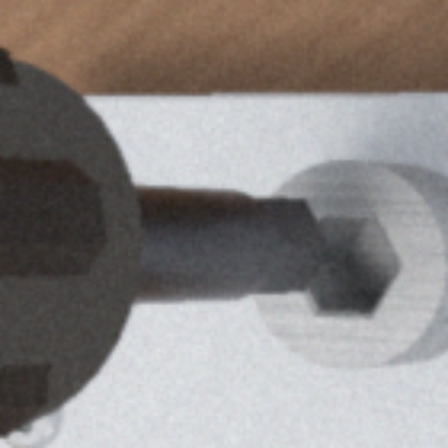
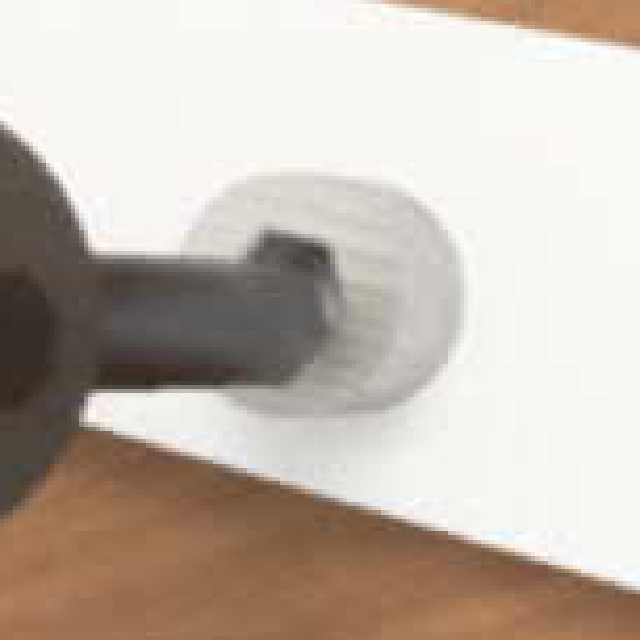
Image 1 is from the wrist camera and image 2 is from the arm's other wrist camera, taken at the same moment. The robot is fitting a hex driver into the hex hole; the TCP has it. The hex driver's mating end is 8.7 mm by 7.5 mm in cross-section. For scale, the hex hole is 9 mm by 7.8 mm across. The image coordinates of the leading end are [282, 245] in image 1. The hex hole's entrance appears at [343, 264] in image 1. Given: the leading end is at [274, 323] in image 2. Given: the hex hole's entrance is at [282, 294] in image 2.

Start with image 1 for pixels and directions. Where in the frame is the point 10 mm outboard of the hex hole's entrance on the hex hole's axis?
[291, 264]

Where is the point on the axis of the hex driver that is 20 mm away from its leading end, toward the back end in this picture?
[165, 244]

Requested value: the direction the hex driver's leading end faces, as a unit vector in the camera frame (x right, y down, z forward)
[0.61, 0.02, 0.79]

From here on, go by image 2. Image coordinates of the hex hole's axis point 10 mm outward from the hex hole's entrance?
[217, 292]

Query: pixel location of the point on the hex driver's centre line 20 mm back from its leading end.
[132, 322]

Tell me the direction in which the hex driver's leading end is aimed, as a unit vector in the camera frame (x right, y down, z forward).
[0.61, 0.02, 0.79]

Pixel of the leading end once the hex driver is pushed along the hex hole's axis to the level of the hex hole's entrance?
[312, 323]

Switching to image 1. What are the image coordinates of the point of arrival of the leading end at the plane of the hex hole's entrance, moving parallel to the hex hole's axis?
[314, 245]

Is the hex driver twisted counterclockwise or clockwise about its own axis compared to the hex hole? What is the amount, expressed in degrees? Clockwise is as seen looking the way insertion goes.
1 deg counterclockwise

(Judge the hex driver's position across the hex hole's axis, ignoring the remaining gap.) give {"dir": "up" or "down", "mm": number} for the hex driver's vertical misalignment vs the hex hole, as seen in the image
{"dir": "up", "mm": 1.5}

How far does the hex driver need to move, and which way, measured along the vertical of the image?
1.5 mm toward the bottom

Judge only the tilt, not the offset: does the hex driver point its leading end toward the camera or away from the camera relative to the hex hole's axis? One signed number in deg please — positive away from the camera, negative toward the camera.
0

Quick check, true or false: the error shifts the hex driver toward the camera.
False

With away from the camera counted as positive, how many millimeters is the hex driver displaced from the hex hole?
2.6 mm
